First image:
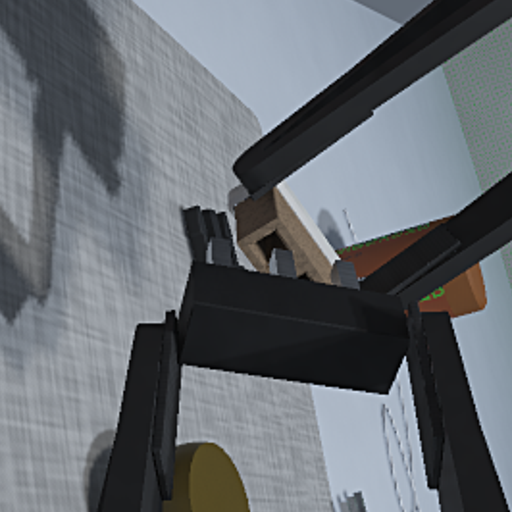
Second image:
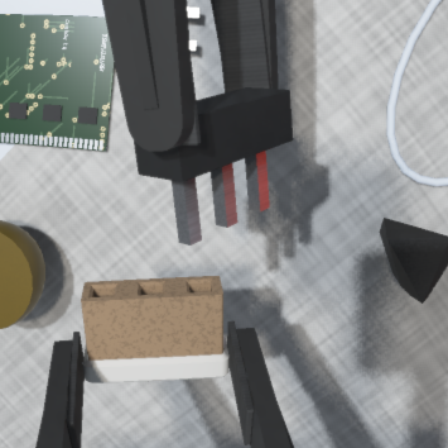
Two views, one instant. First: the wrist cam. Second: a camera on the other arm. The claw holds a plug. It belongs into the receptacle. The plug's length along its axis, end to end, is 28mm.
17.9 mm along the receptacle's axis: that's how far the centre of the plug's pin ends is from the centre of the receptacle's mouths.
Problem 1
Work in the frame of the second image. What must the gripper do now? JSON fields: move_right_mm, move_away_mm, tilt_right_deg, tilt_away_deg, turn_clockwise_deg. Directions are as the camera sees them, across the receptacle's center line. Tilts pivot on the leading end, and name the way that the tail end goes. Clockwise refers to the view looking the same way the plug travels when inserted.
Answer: {"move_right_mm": -18.2, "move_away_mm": 3.9, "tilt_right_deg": 4, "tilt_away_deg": -2, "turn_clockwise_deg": 43}
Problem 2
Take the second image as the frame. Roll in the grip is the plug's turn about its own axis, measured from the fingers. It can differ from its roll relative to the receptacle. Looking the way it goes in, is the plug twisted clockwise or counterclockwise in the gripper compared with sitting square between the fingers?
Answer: It's twisted clockwise in the gripper.
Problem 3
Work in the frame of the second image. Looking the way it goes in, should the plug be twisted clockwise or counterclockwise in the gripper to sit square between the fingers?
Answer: It should be twisted counterclockwise in the gripper.
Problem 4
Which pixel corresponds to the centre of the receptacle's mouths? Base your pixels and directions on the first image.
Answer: [301, 289]
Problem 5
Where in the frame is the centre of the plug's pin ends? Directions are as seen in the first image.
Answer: [280, 257]
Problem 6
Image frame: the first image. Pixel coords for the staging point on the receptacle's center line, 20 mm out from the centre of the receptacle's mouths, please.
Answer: [310, 341]
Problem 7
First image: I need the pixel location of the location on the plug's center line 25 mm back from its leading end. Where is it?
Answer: [293, 340]
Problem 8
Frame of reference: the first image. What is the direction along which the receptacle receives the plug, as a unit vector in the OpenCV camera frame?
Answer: [-0.09, -0.50, 0.86]
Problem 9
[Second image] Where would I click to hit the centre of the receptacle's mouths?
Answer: [151, 288]
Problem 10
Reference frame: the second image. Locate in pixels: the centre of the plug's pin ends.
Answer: [226, 223]
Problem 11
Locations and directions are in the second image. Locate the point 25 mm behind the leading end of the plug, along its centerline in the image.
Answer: [216, 116]
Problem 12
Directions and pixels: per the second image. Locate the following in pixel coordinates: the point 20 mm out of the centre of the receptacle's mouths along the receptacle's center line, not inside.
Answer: [147, 211]
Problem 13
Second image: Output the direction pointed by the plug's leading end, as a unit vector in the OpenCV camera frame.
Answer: [0.12, 0.88, 0.46]
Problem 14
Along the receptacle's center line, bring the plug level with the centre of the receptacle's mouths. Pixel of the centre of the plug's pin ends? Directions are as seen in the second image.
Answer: [226, 293]
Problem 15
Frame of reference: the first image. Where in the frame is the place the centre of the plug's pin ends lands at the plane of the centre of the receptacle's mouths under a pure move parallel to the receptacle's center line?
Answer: [274, 215]
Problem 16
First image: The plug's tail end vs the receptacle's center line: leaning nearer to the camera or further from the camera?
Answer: further
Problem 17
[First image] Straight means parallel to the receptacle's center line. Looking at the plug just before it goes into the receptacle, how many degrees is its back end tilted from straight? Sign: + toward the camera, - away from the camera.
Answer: -4.7°
